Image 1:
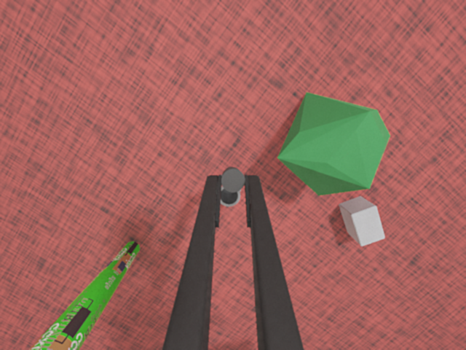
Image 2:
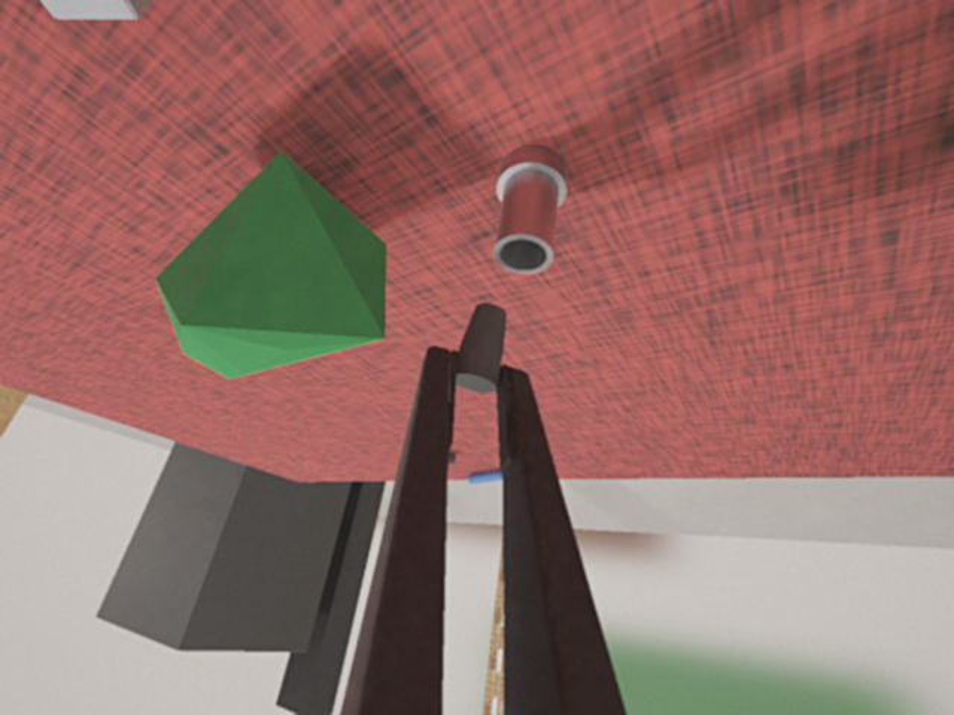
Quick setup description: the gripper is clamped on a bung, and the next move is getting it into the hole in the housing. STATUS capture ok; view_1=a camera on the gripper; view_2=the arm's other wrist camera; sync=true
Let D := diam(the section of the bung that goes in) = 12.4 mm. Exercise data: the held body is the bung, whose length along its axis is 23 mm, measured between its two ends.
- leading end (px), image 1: [231, 174]
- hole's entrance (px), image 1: [228, 195]
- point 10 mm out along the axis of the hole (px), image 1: [228, 201]
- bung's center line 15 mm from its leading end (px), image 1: [232, 178]
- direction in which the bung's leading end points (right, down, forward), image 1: [-0.06, -0.16, 0.98]
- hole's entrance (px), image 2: [523, 255]
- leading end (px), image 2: [491, 311]
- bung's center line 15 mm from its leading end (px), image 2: [479, 357]
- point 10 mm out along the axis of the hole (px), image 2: [519, 285]
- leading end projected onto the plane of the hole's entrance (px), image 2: [494, 288]
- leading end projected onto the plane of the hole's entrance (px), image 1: [231, 171]
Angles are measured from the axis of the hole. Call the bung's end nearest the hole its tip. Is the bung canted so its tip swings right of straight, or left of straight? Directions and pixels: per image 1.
Left
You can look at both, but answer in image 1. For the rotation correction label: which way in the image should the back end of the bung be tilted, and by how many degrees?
Left, 3°
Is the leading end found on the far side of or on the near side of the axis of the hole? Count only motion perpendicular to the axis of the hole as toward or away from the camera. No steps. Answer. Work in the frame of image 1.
near side
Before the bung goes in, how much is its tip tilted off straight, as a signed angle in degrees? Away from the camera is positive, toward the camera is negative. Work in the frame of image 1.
+5°
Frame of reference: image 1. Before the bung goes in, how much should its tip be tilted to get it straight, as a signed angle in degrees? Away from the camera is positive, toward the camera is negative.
-5°
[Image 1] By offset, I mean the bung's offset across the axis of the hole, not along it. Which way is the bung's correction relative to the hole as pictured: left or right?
Left
